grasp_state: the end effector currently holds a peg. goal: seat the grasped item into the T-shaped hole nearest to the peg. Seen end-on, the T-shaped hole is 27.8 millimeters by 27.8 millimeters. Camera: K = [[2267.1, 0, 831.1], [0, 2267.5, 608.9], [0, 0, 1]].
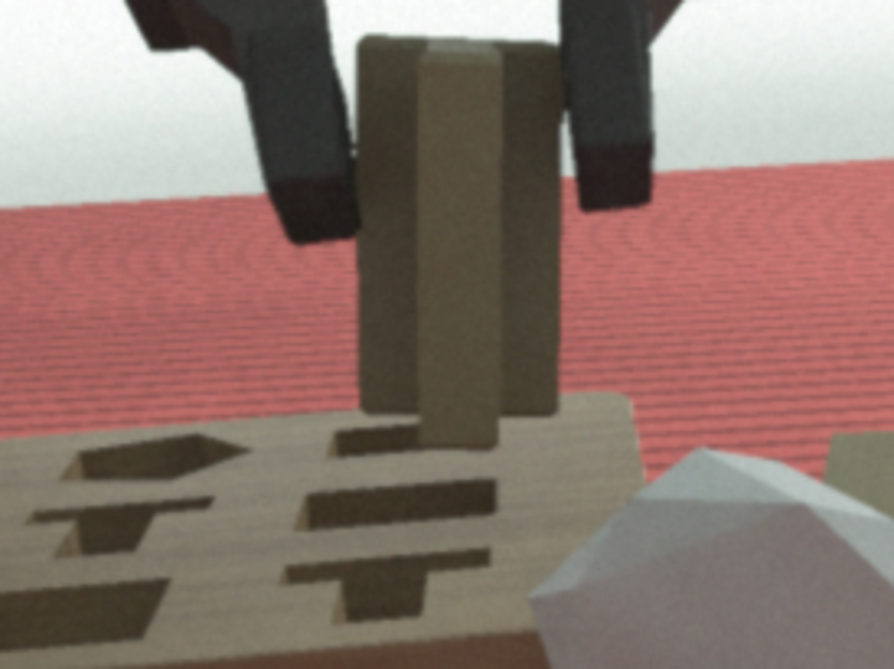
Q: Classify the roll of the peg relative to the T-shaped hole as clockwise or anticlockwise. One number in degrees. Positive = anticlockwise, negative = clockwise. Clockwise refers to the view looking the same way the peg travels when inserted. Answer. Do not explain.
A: 1

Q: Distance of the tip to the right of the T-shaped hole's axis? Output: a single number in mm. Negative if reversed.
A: 12.2

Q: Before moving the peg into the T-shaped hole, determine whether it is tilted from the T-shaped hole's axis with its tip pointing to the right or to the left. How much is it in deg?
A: left, 6°

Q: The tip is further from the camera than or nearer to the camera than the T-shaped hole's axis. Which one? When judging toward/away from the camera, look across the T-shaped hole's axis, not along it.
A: further
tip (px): (459, 428)
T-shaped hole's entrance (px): (382, 587)
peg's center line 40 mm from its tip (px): (459, 118)
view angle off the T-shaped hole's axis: 73°
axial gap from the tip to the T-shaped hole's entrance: 18.5 mm
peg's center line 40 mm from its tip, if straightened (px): (425, 118)
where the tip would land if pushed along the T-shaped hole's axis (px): (474, 562)
